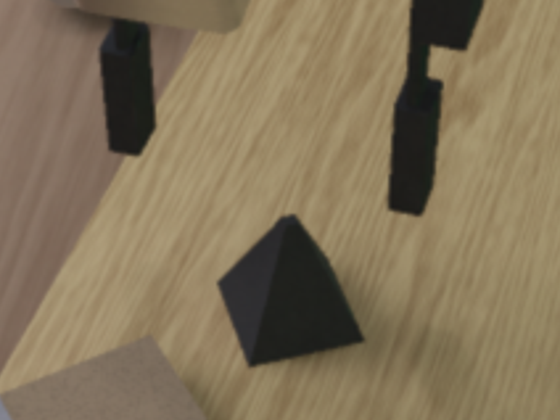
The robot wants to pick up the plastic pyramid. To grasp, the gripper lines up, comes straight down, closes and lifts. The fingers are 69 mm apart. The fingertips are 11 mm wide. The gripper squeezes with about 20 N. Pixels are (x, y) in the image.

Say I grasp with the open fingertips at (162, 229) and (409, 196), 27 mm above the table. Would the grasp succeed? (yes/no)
no
